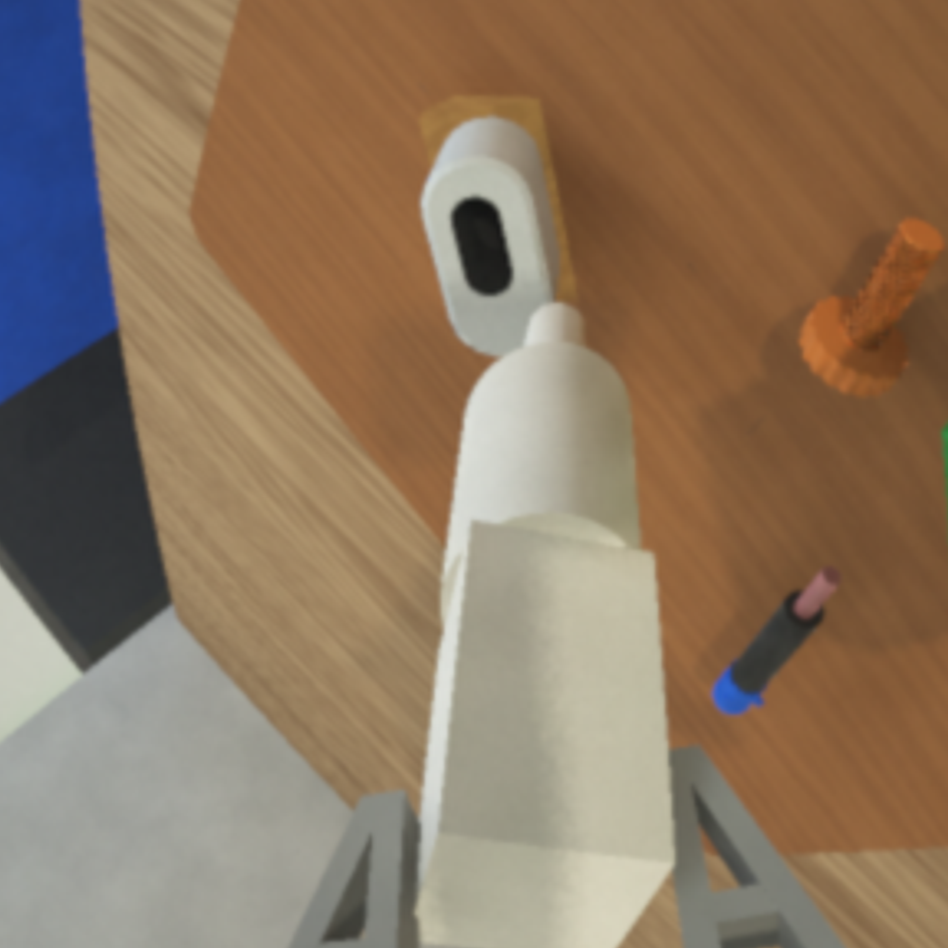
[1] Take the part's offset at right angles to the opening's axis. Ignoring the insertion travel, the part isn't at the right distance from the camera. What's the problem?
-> It's too far from the camera.

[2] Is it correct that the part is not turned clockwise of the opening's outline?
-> No

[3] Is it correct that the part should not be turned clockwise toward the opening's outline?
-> Yes

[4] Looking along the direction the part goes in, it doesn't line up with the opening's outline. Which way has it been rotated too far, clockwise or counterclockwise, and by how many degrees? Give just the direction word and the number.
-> clockwise 23

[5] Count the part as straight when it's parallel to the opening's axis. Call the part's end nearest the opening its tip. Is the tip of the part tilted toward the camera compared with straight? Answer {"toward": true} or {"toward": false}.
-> {"toward": true}

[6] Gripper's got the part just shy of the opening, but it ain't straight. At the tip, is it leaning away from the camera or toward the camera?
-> Toward

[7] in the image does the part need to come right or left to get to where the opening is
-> left

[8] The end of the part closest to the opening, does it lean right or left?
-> It leans left.

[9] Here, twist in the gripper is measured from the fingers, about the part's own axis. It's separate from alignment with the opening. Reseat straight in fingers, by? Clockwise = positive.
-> -23°

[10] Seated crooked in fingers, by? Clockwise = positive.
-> +23°

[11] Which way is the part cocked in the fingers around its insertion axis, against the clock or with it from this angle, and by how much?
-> With the clock, 23°
